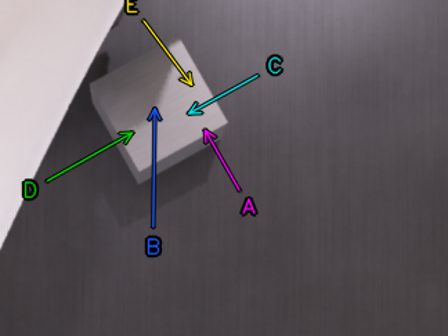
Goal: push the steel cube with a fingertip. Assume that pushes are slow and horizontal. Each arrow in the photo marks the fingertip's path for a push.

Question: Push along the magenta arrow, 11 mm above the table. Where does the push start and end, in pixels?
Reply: From (239, 190) to (205, 130)

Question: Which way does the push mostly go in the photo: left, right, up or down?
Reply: up

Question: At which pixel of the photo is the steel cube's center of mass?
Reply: (157, 112)

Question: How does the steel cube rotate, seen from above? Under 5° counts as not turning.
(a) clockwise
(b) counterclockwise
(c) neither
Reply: b
